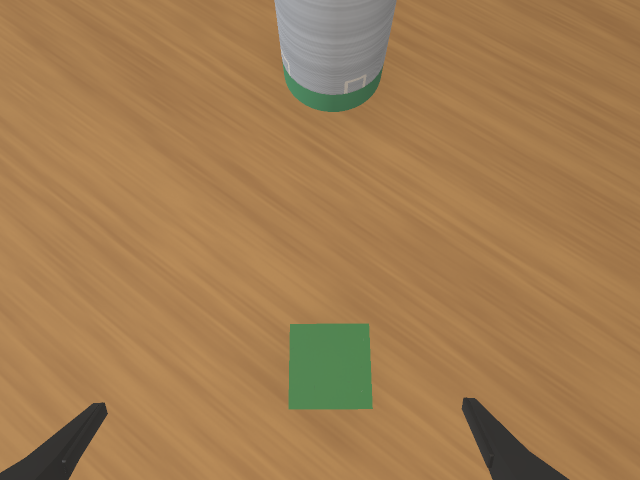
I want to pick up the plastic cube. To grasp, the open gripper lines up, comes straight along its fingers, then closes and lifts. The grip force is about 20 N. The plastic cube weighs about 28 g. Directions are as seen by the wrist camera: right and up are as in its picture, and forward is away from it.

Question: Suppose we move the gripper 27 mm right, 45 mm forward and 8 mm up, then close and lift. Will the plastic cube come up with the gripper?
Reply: Yes.

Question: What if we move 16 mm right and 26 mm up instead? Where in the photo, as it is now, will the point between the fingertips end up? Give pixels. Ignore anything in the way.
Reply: (337, 321)

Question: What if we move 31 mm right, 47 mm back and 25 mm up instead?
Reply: (424, 373)

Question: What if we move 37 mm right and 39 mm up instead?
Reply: (404, 277)

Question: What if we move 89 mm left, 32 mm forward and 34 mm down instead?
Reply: (62, 458)
